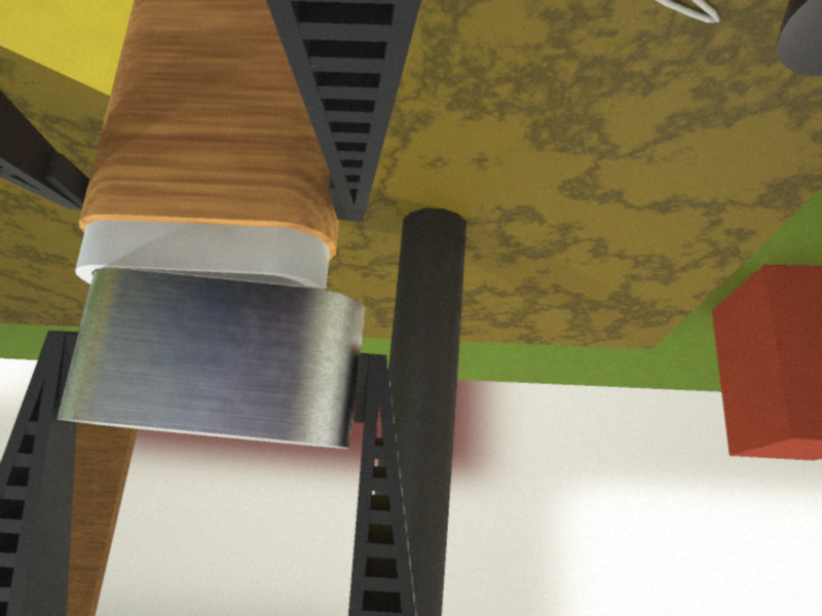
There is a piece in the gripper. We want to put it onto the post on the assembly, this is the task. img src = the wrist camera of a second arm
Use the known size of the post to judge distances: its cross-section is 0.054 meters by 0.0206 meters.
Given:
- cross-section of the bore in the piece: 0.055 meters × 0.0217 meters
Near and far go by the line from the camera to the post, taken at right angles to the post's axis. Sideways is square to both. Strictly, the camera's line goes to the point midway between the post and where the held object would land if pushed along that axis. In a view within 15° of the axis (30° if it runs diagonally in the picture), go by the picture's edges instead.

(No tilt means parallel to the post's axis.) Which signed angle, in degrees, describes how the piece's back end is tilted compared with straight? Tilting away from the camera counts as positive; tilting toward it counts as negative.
+3°
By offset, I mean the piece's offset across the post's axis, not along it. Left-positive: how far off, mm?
-7 mm
